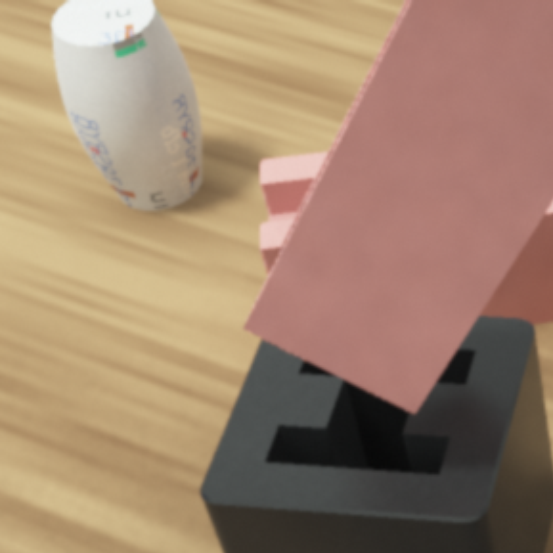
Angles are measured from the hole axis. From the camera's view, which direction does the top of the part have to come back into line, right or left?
Left

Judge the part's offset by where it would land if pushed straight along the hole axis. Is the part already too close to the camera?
No
